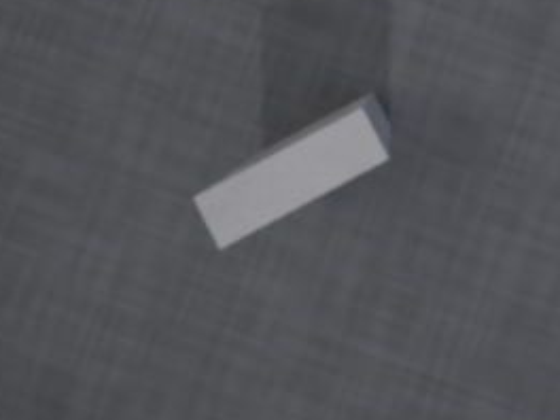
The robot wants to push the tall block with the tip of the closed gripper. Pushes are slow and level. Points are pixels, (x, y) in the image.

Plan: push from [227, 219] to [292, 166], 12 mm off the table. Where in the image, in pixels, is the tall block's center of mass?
[312, 153]

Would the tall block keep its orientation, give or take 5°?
Yes.
